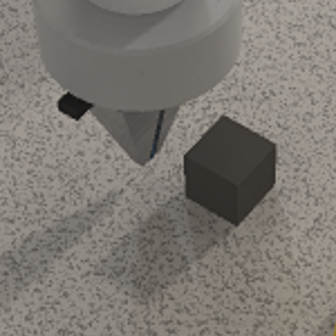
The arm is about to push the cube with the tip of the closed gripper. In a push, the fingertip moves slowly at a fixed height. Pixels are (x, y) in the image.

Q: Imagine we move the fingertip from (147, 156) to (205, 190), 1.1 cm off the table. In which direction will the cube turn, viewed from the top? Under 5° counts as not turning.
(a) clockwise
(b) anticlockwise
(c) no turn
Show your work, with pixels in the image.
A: In the image, it goes mostly right.
The center of mass is at (230, 170).
The push's line passes below the center of mass.
Pushing right, below the center of mass, turns it counterclockwise.
Answer: b
